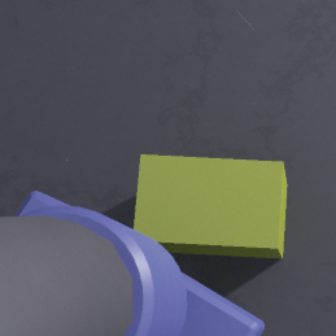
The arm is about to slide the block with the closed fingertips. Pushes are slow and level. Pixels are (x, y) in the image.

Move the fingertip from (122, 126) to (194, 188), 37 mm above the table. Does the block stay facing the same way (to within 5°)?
No
